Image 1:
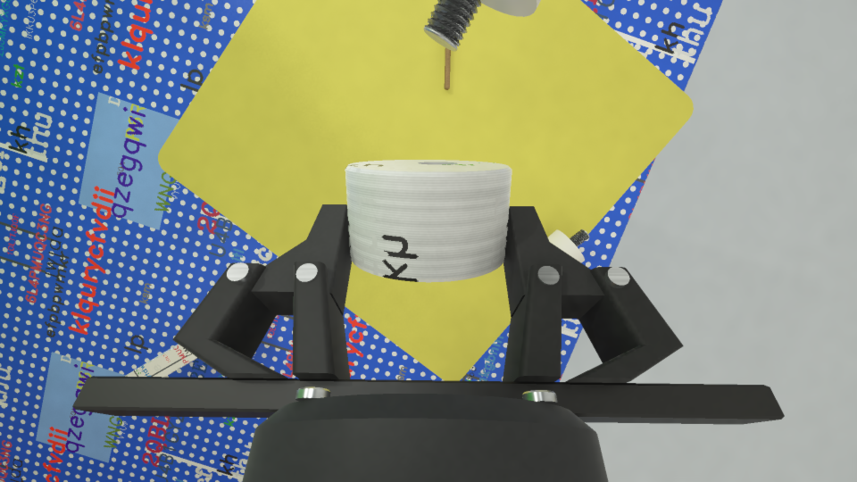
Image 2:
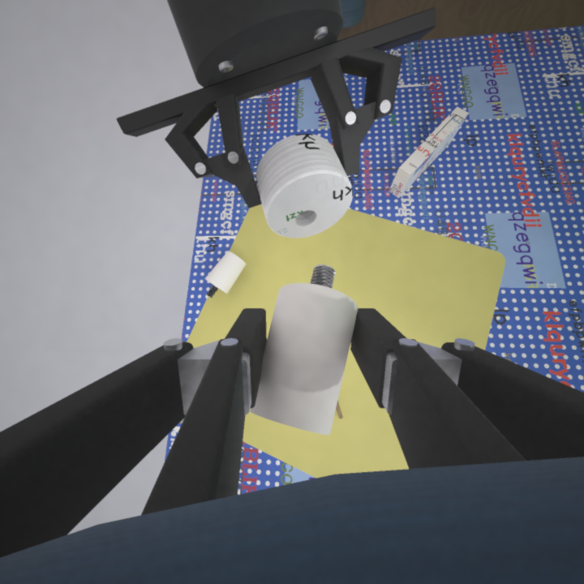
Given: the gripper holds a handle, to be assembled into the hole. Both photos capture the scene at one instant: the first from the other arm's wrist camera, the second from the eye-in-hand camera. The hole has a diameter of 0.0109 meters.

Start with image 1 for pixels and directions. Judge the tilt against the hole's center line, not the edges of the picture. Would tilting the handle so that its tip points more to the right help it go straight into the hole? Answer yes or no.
yes
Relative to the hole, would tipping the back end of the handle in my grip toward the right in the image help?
No
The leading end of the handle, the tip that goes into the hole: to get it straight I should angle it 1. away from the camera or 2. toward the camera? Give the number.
2
